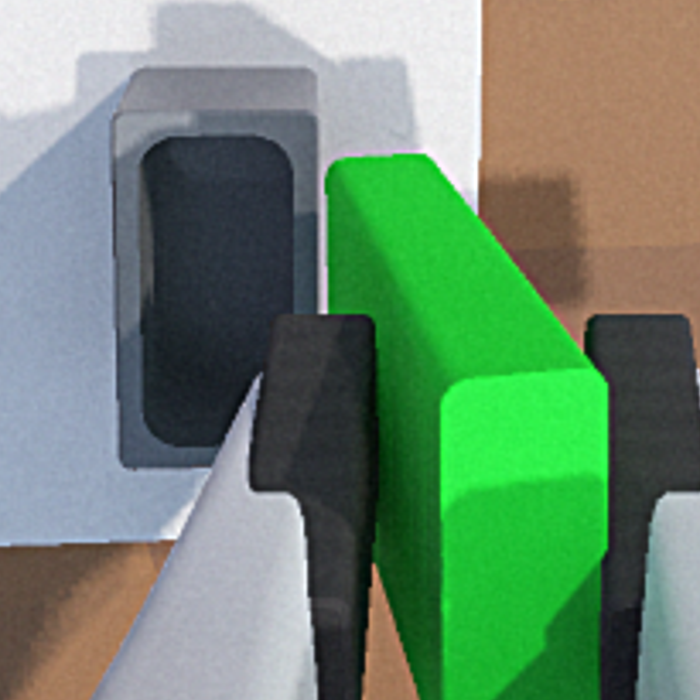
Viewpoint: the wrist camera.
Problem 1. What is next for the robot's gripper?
Tilt the grasped component's tail end 6° to the left, pivoting on its tip. Move the grasped component 17 mm to the left and 3 mm away from the viewer. Then slide it straight in.

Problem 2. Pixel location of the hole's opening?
(217, 293)

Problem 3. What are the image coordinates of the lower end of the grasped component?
(383, 298)

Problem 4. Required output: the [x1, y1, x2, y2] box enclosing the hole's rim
[136, 135, 293, 448]

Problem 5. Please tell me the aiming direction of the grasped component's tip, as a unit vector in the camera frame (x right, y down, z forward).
[-0.22, -0.17, 0.96]

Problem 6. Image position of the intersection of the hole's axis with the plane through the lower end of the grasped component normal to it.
(212, 325)

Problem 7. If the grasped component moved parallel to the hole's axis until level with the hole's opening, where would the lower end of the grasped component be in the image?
(379, 268)

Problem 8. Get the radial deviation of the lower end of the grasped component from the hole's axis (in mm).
17 mm
